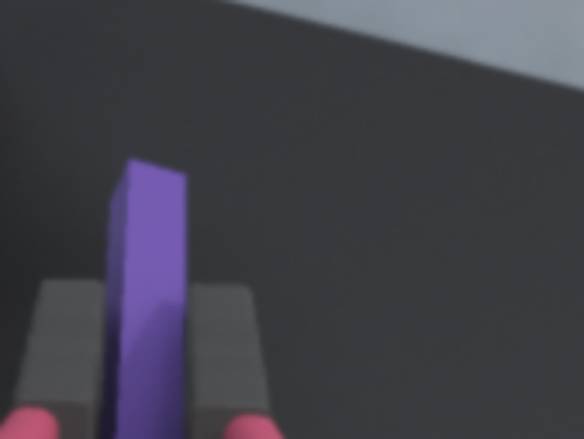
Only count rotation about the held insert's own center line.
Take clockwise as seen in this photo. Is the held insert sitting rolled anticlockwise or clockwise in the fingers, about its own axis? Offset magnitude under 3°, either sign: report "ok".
Clockwise
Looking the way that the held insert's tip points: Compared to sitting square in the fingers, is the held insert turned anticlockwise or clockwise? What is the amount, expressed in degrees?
Clockwise, 19°
